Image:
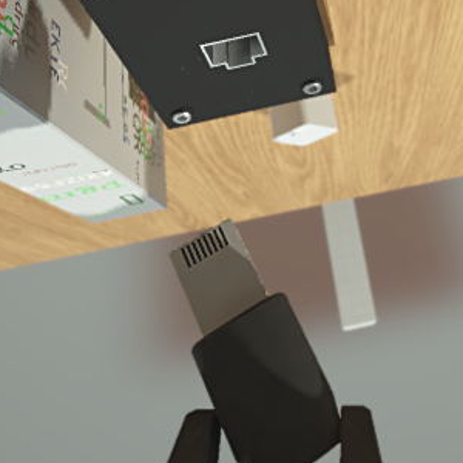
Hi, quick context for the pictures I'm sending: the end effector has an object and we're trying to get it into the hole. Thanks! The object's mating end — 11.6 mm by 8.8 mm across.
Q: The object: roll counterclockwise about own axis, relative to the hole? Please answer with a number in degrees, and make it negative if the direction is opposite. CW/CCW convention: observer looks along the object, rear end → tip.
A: -6
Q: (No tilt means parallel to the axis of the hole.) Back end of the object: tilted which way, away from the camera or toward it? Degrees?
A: Away from the camera, 11°
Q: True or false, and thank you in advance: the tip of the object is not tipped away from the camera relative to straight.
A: True
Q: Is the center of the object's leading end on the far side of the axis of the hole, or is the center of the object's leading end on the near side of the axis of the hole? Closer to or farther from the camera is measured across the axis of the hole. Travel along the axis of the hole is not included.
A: Near side
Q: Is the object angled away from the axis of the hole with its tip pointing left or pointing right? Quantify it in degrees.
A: Left, 23°
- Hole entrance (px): [234, 50]
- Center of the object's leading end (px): [202, 237]
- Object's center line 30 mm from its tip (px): [280, 411]
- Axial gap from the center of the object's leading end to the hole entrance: 43.9 mm
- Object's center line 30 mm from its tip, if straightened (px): [202, 438]
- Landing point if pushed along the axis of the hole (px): [201, 46]
